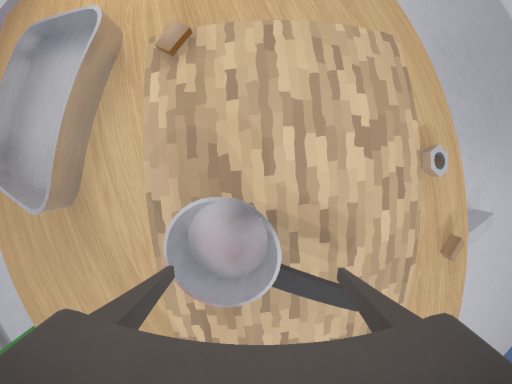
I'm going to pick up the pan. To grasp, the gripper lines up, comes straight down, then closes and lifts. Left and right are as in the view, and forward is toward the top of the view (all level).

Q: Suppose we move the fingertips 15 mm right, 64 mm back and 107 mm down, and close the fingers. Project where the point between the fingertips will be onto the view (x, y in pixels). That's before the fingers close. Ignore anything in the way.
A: [269, 283]

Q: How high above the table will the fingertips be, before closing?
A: 15 mm

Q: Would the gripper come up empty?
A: Yes.

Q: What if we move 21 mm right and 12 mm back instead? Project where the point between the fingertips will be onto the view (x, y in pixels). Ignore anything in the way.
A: [288, 291]

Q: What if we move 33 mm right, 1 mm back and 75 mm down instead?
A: [291, 240]

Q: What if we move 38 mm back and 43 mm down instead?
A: [256, 292]

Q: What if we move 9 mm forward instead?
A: [255, 262]
